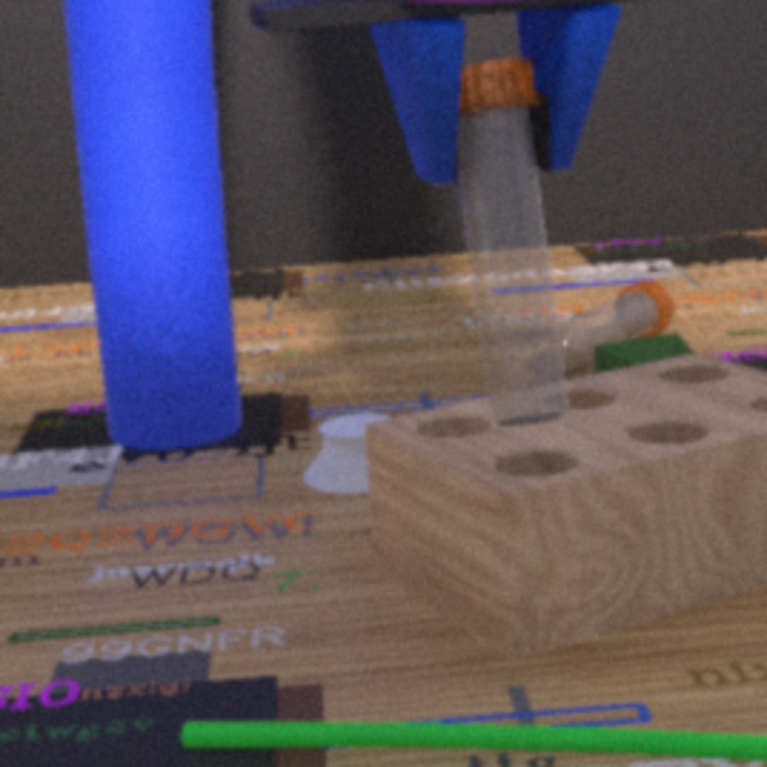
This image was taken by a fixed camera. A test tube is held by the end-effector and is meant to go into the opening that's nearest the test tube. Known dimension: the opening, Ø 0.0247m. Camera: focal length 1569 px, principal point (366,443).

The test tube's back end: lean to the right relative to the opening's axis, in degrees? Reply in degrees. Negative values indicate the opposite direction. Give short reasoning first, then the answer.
Bottom at (530,419)
50 mm back along its center line: (507,250)
If it were straight, that would be at (524,251)
The difference has a component of 17.0 px to the left
At about 3.49 px/mm, that's 17.0 / 3.49 = 4.9 mm
Its back end leans asin(4.9 / 50) = 6° that way, so its bottom points to the right
So: -6
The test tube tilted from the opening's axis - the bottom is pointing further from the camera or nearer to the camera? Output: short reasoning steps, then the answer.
If it were straight, the test tube would be seen about 73° from end-on
It's seen about 82° from end-on
Its back end leans 82 - 73 = 9° further from the camera, so its bottom points nearer to the camera
So: Nearer
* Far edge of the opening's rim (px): (534,449)
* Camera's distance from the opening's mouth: 46.9 cm
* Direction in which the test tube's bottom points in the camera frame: [0.15, 0.98, 0.14]
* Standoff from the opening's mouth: 13.3 mm
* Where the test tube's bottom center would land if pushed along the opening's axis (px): (532,461)
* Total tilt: 10°
